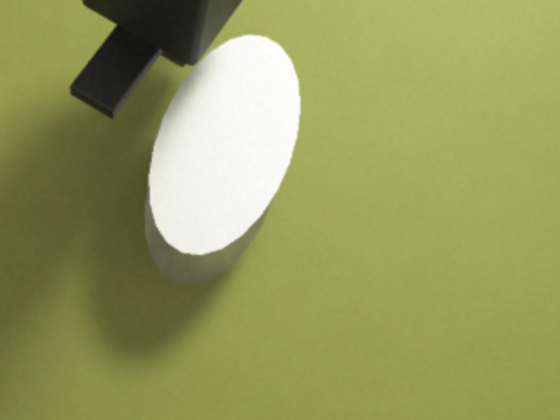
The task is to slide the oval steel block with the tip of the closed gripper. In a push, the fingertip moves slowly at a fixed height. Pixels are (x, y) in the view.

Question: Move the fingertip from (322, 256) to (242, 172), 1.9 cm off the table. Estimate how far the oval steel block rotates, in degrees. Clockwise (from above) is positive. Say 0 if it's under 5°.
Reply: 0
